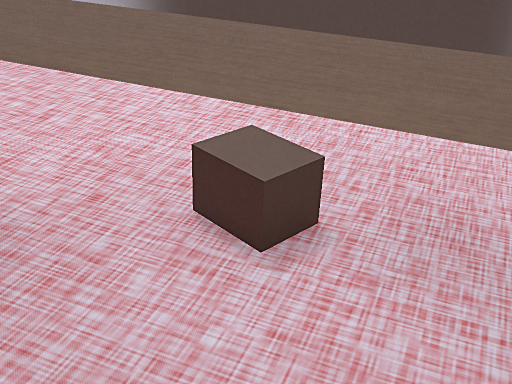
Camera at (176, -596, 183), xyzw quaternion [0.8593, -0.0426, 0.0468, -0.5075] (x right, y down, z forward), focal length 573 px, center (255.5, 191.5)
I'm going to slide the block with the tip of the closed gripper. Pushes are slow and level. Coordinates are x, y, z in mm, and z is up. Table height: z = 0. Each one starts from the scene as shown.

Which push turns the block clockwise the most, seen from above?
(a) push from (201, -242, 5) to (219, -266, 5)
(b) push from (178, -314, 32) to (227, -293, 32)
(a)

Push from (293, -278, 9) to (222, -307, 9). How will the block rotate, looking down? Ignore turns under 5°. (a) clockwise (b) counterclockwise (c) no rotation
a

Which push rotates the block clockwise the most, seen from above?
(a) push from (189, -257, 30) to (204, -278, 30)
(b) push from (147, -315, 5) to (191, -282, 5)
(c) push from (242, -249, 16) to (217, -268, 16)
(b)

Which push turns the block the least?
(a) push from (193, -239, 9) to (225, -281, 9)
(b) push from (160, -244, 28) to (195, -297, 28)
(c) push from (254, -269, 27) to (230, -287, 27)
(c)

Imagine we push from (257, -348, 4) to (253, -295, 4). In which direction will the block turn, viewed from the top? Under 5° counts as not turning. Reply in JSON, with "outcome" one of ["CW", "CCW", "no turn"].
{"outcome": "CCW"}

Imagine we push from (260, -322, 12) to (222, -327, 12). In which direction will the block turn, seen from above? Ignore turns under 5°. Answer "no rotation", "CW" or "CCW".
CW

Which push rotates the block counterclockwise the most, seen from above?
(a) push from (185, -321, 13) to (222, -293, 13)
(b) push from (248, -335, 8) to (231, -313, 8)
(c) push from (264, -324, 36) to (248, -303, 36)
(c)
